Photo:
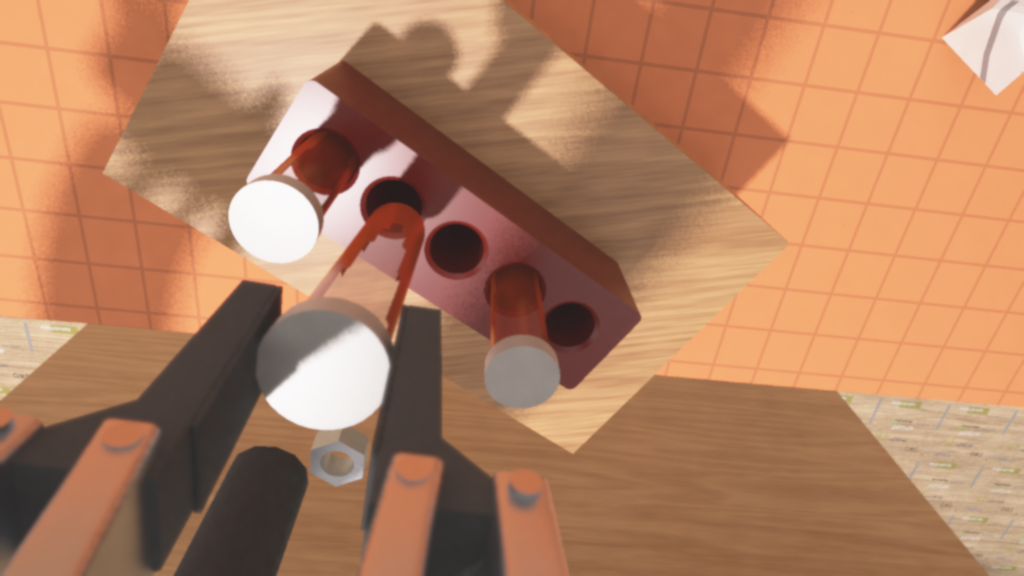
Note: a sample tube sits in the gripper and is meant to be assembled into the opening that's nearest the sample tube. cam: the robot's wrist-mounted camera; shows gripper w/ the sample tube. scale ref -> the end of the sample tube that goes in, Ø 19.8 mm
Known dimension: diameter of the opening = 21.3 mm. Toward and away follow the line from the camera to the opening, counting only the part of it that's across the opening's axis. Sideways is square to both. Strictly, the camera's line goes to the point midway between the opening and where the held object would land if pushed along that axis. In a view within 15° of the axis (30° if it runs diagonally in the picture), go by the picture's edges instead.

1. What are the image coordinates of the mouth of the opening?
(393, 208)
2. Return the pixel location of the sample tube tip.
(396, 230)
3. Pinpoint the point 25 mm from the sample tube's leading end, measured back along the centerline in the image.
(386, 249)
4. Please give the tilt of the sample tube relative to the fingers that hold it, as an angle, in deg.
8
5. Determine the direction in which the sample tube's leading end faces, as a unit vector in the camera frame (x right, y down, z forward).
[-0.05, -0.32, 0.95]
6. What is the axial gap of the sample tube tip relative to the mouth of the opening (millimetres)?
20.6
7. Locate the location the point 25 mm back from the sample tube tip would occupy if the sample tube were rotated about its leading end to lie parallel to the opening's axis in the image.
(385, 260)
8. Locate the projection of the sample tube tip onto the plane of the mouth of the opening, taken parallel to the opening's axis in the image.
(403, 210)
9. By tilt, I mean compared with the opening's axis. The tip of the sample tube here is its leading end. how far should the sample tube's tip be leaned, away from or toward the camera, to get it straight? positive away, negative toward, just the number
-8°
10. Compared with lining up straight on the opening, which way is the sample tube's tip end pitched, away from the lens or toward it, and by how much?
Away from the lens, 8°
